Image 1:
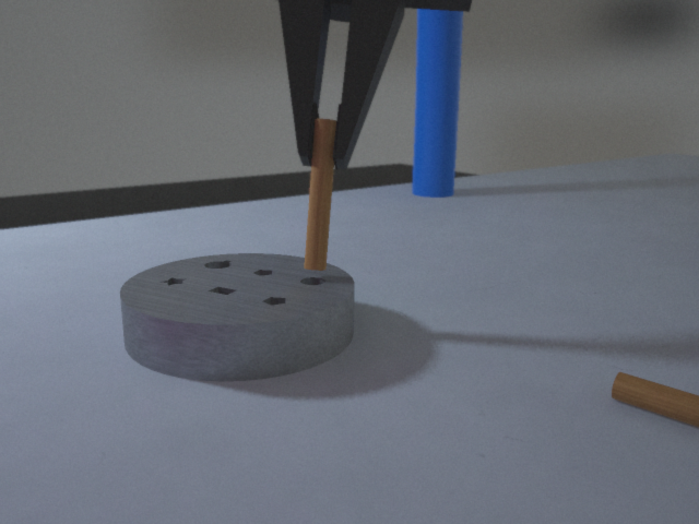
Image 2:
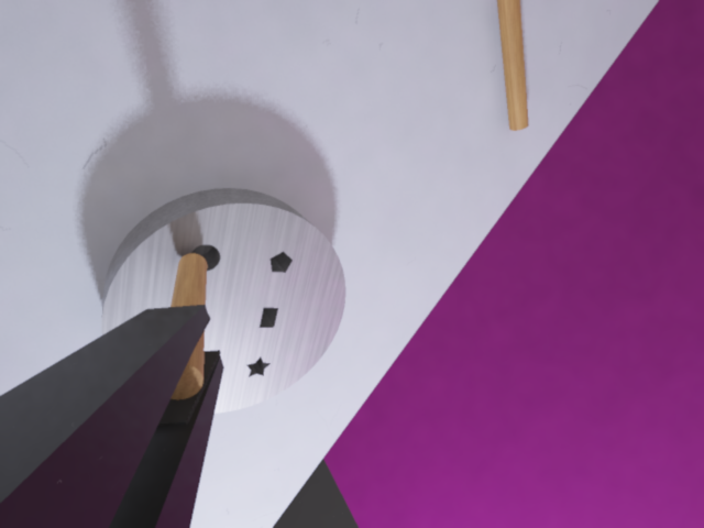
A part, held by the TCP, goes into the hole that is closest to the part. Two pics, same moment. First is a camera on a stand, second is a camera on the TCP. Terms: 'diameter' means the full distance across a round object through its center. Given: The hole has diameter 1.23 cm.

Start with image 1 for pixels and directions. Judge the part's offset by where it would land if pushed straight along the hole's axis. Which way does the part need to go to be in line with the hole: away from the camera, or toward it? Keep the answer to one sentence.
It needs to go toward the camera.
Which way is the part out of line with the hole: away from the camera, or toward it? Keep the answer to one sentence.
It is out of line away from the camera.
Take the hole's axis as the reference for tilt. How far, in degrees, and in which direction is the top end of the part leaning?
4° to the right
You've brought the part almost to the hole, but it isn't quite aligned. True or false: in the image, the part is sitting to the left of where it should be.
False
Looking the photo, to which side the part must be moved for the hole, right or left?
Left
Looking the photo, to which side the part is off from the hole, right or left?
Right
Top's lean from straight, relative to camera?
9° away from the camera.
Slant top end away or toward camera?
toward
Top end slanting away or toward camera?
away
